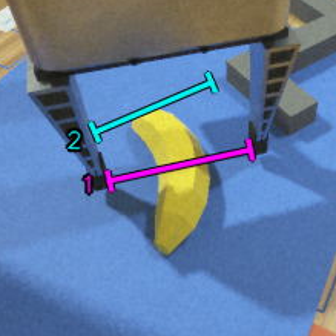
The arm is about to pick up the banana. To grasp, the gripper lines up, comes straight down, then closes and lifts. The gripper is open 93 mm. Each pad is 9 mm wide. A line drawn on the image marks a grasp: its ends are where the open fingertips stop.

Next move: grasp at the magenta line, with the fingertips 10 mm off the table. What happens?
It's held firmly, and lifts cleanly.
